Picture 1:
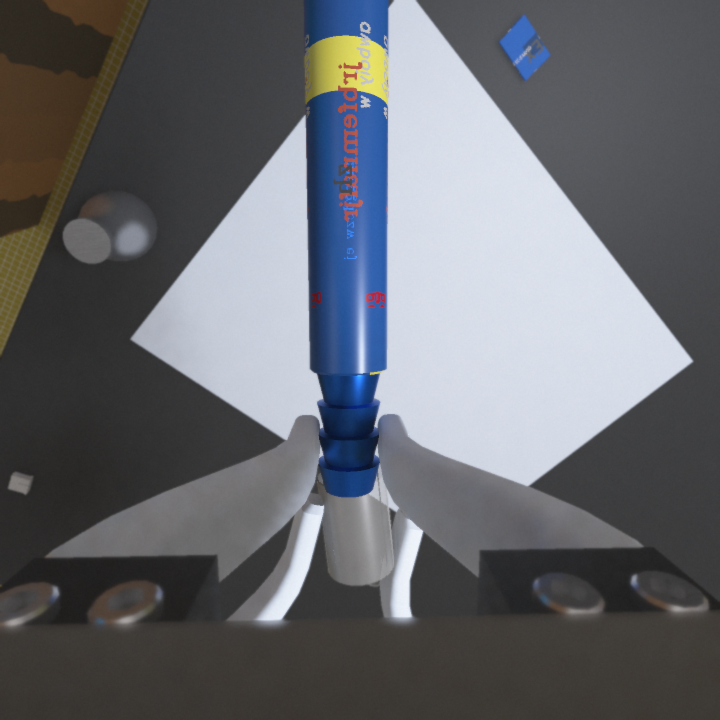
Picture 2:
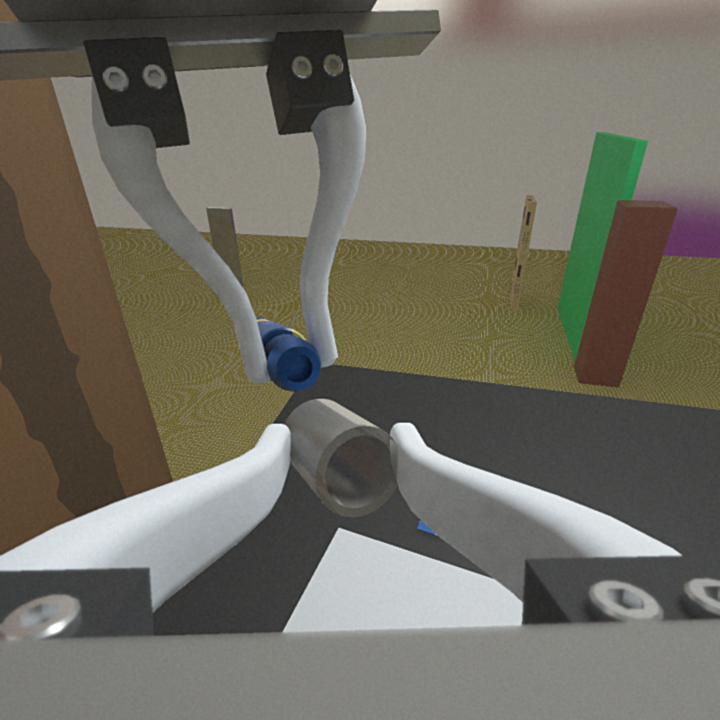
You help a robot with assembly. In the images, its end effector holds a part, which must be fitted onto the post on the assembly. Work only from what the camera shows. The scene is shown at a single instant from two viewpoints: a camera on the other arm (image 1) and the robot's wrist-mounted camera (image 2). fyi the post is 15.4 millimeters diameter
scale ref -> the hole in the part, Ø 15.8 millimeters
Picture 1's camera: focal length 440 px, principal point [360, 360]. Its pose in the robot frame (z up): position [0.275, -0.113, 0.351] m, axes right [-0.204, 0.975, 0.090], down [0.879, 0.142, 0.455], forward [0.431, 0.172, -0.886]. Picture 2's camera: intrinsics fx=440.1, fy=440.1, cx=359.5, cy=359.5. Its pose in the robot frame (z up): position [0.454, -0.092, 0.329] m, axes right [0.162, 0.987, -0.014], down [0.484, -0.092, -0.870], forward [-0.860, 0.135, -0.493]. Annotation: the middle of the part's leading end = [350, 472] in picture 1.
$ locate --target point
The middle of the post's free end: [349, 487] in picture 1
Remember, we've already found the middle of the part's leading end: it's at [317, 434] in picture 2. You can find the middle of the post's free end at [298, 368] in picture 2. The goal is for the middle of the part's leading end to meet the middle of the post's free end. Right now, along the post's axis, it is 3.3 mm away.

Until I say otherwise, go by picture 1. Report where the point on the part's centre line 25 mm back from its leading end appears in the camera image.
[359, 552]

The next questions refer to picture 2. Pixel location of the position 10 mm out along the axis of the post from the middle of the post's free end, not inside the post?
[305, 374]

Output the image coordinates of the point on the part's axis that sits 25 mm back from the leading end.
[353, 465]

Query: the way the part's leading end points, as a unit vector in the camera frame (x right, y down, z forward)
[-0.40, -0.12, 0.91]

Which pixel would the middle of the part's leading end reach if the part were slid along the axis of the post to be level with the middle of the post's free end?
[314, 431]

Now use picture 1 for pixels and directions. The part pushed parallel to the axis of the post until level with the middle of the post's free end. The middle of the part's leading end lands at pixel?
[350, 461]

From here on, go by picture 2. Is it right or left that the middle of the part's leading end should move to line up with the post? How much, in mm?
Left, 4.2 mm

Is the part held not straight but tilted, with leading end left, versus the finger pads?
Yes

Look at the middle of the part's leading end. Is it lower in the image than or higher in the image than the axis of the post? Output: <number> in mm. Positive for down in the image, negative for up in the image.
17.9

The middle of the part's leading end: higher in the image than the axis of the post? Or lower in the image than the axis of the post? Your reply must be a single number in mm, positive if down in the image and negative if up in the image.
17.9

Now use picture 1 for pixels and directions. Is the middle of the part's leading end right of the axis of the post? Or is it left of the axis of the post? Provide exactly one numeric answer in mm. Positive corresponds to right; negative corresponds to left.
0.5

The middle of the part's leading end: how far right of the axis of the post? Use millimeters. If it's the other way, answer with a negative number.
0.5

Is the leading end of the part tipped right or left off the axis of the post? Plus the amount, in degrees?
Left, 6 degrees
